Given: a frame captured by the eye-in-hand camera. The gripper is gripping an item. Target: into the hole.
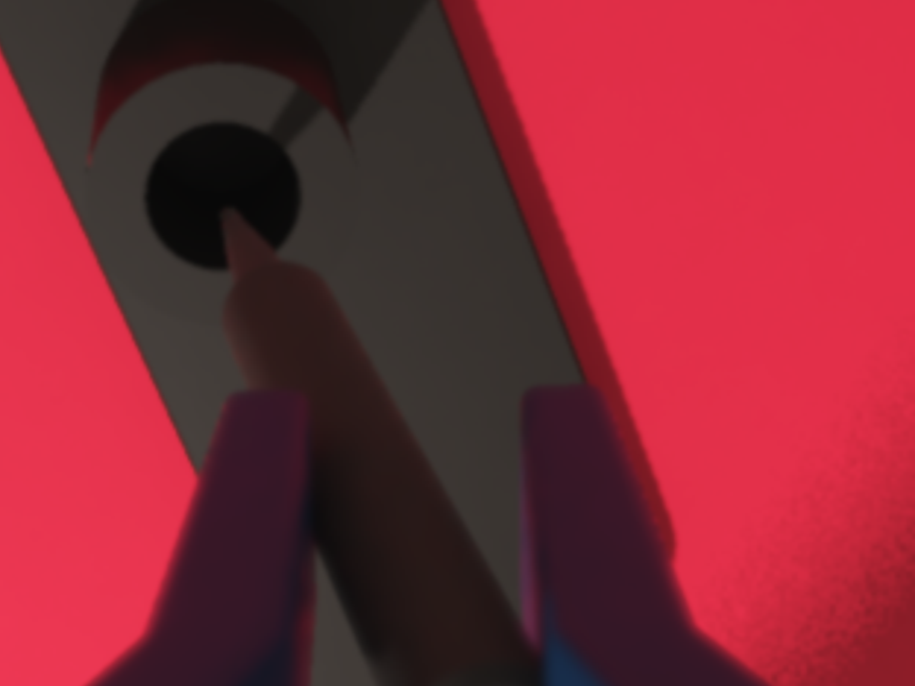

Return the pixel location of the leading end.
(228,214)
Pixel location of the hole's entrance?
(223,197)
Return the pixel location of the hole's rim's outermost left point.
(144,201)
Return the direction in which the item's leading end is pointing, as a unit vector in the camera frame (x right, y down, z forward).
[-0.23, -0.36, 0.90]
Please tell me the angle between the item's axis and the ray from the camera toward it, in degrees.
20.7
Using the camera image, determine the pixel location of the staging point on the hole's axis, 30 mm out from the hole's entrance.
(230,332)
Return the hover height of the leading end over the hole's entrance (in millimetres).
1.7
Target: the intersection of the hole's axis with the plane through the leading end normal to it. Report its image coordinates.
(223,203)
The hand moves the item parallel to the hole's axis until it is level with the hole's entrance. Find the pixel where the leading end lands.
(228,207)
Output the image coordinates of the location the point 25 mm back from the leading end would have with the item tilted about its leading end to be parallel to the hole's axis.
(235,326)
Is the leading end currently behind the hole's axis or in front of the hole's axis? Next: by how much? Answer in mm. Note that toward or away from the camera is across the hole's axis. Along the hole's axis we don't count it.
0.9 mm behind
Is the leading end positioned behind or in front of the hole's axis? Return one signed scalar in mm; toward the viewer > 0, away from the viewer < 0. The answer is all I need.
-0.9
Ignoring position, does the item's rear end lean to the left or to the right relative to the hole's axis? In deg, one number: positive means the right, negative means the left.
8.0
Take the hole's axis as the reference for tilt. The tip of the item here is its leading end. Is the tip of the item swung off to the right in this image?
No.
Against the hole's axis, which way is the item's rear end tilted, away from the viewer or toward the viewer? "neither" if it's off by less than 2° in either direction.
neither
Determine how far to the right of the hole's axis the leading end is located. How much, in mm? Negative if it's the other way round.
0.3
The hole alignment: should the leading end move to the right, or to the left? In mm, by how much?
0.3 mm left
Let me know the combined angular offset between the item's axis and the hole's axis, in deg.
8.1
